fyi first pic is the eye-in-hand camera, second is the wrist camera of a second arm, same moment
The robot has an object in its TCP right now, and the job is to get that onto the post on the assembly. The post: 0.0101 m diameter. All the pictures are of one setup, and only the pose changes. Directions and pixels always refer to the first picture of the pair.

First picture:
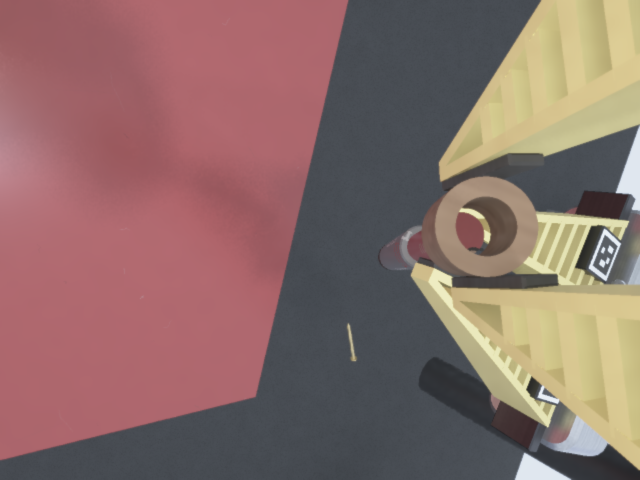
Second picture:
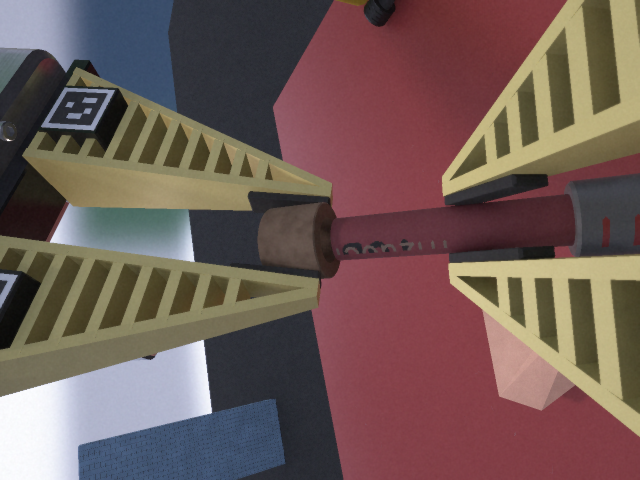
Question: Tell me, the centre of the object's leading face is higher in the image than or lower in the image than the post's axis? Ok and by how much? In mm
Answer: 0.0 mm
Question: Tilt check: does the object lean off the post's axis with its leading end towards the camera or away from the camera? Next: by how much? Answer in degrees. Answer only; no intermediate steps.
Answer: 0 deg
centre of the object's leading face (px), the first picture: (464, 233)
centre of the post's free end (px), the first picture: (461, 234)
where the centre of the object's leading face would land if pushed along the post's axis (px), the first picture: (461, 234)
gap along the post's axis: 2.4 mm

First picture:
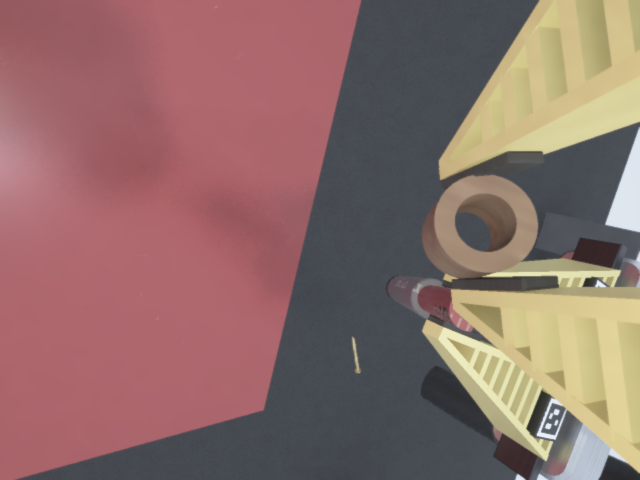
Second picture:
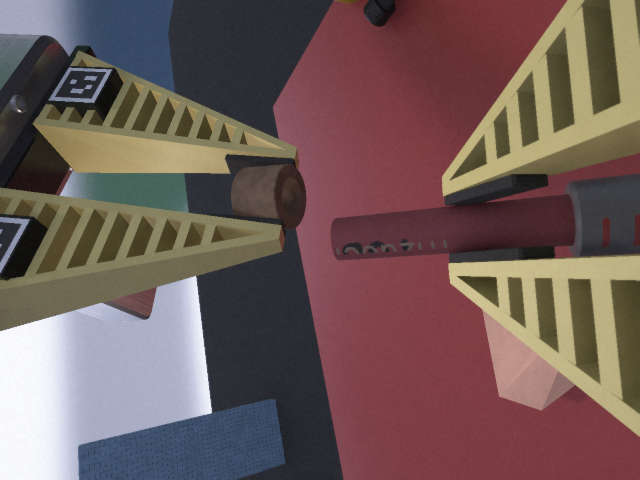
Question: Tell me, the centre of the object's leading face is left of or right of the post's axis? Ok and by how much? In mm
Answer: 5.6 mm left
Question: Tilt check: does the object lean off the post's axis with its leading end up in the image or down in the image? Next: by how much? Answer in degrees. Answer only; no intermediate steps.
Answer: 6 deg down
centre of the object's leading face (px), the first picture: (464, 236)
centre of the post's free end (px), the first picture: (469, 311)
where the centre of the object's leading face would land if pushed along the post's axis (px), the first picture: (445, 242)
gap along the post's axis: 17.5 mm

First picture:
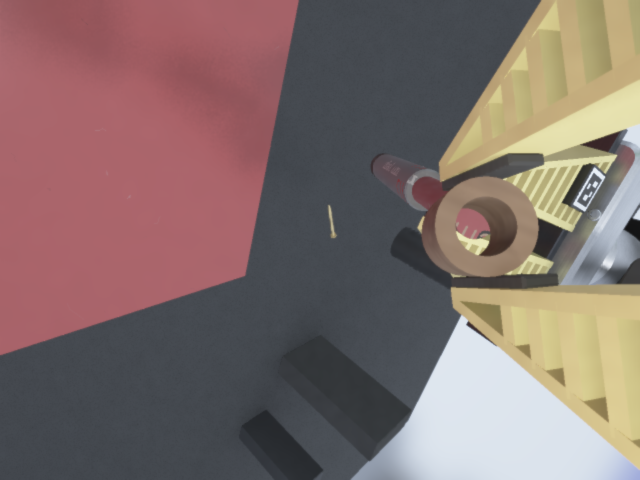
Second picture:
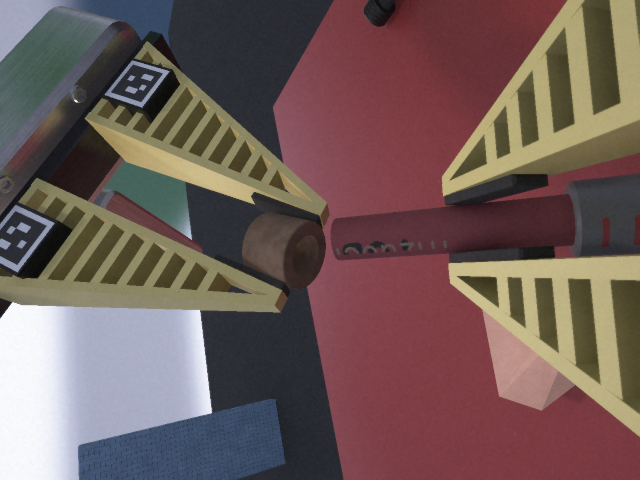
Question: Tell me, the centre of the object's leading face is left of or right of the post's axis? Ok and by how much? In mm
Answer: 6.8 mm left
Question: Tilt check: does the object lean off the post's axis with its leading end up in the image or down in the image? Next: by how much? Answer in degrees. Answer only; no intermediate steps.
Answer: 19 deg down
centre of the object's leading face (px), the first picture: (464, 233)
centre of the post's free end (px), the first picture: (476, 219)
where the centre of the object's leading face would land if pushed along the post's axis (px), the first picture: (448, 222)
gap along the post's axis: 11.3 mm

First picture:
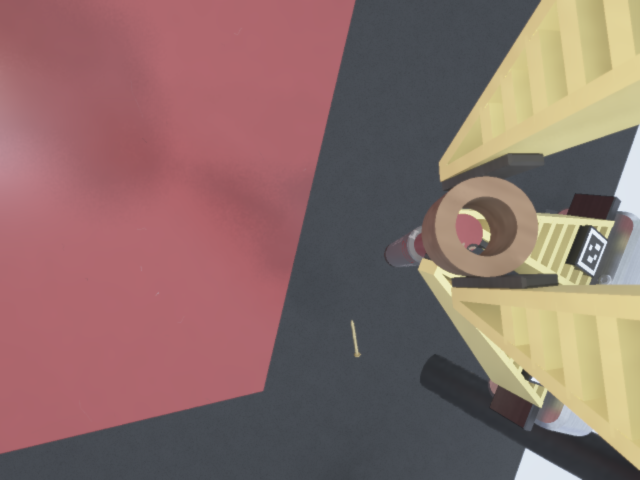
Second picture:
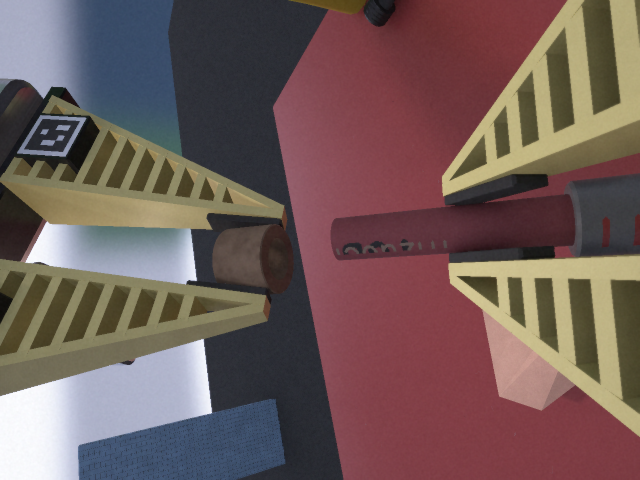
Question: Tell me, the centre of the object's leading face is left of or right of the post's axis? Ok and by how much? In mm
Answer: 4.8 mm left
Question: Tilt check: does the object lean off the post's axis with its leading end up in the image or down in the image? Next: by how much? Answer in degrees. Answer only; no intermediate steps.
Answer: 0 deg
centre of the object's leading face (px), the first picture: (464, 233)
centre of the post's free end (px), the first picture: (463, 232)
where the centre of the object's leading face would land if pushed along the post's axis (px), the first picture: (444, 239)
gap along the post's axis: 18.3 mm

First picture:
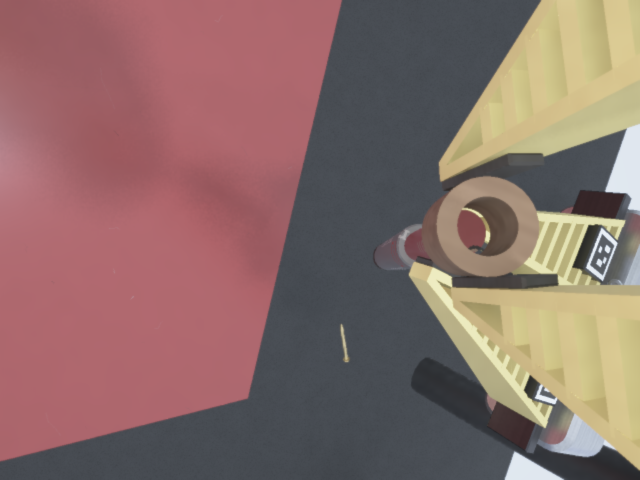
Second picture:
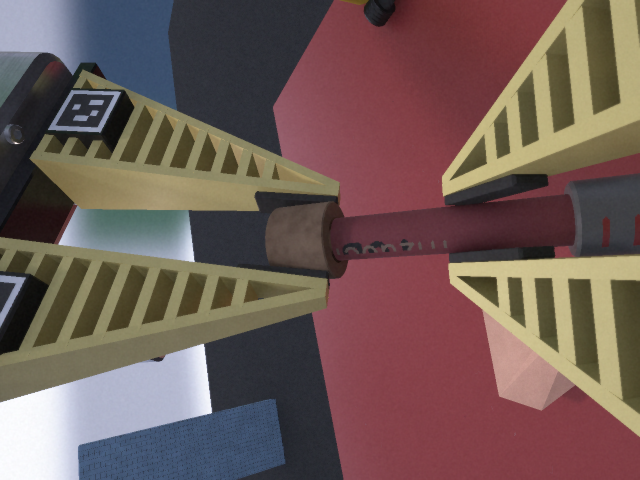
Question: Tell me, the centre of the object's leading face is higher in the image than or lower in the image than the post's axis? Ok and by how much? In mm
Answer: 0.3 mm lower
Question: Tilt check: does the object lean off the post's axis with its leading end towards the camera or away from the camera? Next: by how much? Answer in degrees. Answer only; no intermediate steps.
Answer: 0 deg
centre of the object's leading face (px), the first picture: (464, 233)
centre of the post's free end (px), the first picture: (462, 232)
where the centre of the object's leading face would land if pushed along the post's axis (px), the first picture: (463, 233)
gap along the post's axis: 0.1 mm

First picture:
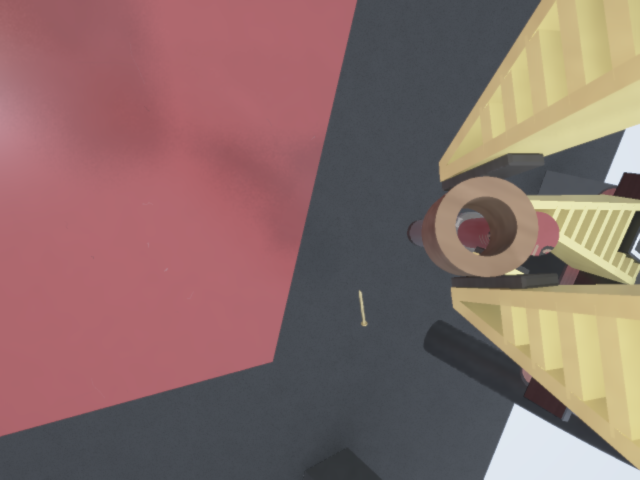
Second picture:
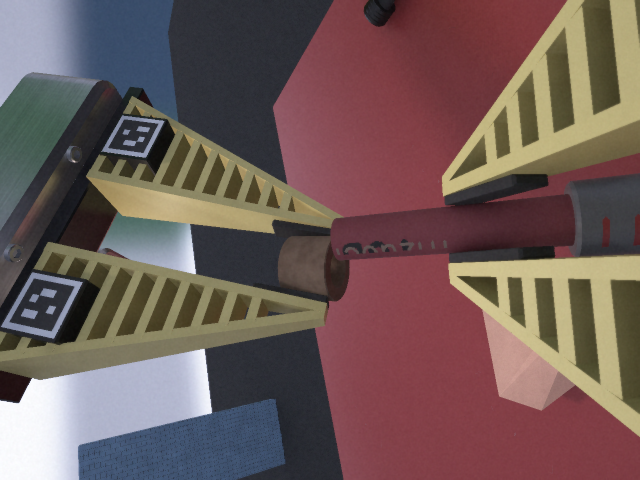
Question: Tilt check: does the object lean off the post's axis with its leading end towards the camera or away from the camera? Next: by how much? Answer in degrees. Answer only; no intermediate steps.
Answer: 1 deg away
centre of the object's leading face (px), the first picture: (464, 233)
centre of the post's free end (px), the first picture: (537, 233)
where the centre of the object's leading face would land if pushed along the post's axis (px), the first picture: (455, 233)
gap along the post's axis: 6.6 mm
